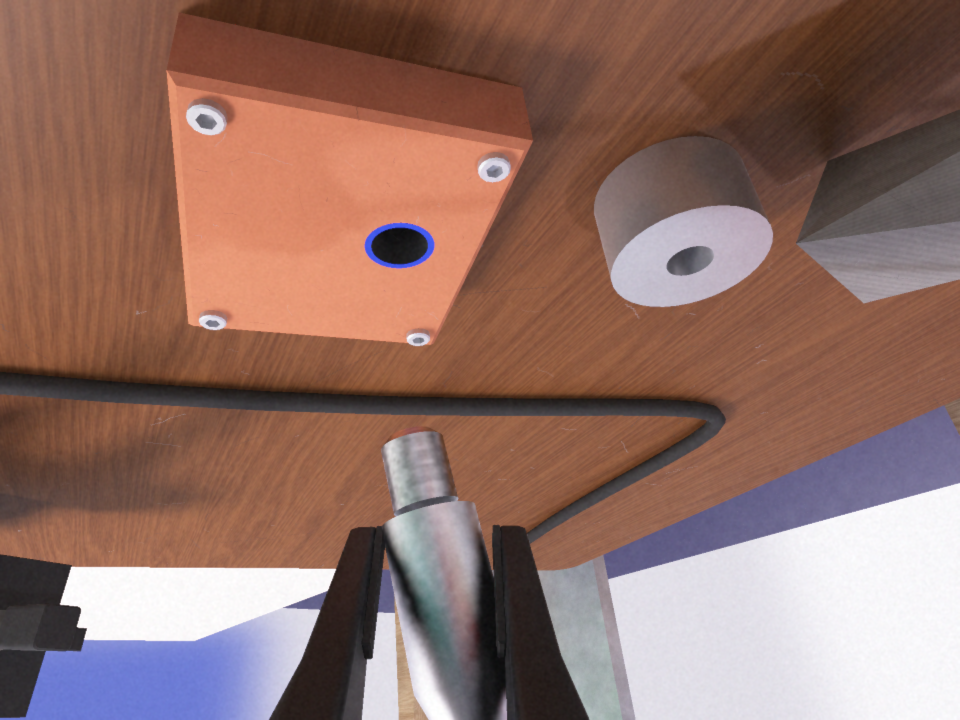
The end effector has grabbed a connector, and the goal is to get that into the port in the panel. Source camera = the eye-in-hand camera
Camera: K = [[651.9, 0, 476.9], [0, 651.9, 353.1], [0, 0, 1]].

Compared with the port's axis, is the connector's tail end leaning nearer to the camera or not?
no
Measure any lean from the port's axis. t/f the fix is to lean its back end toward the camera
true
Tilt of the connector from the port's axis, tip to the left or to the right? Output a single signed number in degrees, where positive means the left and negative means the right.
9.1
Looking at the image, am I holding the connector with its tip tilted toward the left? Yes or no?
Yes
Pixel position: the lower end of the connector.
(410, 434)
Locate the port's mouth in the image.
(399, 246)
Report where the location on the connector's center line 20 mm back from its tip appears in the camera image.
(437, 554)
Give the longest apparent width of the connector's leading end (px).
44 px
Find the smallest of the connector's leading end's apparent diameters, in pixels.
14 px
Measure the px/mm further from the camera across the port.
3.3
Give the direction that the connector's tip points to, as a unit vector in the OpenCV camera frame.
[-0.25, -0.88, 0.40]
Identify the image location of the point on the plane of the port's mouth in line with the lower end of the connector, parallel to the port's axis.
(399, 246)
